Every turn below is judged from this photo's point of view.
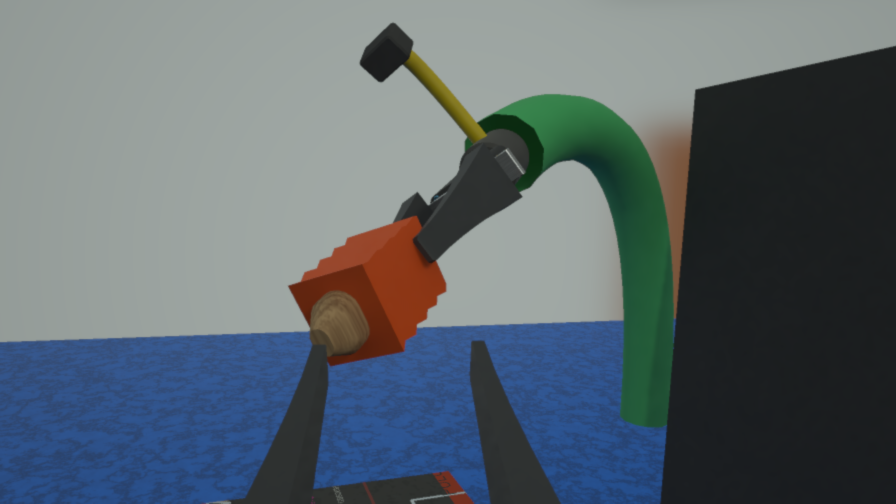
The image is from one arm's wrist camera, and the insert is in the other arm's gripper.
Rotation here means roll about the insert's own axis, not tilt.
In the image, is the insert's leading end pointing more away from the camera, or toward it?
Toward
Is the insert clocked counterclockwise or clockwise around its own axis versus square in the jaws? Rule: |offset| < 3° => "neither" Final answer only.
Clockwise
